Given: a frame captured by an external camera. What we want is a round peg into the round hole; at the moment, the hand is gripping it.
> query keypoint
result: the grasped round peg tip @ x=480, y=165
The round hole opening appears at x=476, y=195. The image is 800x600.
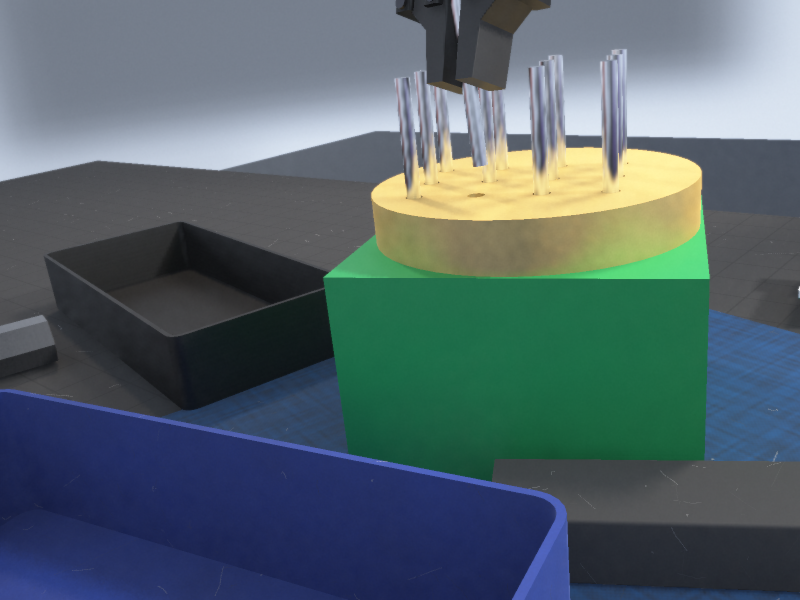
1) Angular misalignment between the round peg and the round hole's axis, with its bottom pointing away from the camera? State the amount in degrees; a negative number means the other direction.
-2
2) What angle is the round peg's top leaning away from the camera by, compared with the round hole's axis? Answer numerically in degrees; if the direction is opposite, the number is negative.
+2
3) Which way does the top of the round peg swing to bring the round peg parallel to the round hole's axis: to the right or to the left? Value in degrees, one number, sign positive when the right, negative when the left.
+4
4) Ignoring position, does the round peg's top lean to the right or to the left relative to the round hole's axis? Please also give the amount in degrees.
4° left
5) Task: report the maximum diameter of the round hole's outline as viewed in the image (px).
18
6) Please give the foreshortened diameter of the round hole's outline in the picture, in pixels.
4
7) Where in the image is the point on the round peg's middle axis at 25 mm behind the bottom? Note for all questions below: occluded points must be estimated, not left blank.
x=471, y=98
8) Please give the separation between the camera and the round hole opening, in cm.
31.3 cm
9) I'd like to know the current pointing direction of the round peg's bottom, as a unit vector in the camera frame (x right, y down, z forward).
[0.16, 0.94, 0.29]
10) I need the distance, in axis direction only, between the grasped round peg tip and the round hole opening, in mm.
11.5
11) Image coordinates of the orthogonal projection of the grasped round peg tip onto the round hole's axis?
x=473, y=165
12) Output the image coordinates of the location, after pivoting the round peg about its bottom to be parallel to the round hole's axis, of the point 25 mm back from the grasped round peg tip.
x=475, y=98
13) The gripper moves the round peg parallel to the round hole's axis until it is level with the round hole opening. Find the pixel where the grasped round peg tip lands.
x=482, y=194
